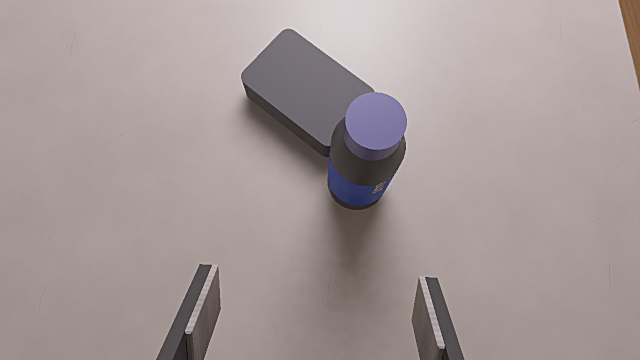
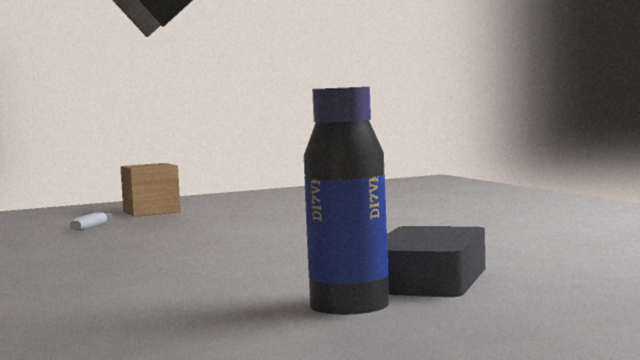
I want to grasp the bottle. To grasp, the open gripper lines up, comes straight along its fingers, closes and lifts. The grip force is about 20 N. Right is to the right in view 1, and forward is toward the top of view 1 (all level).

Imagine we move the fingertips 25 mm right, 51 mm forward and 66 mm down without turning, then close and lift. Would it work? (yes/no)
no

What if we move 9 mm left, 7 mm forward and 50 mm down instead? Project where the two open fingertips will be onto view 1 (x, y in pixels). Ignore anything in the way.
[222, 274] and [369, 282]

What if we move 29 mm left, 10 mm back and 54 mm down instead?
[176, 315] and [324, 323]

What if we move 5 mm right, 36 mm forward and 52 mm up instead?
[206, 128] and [472, 142]

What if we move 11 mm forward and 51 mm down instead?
[244, 266] and [389, 274]
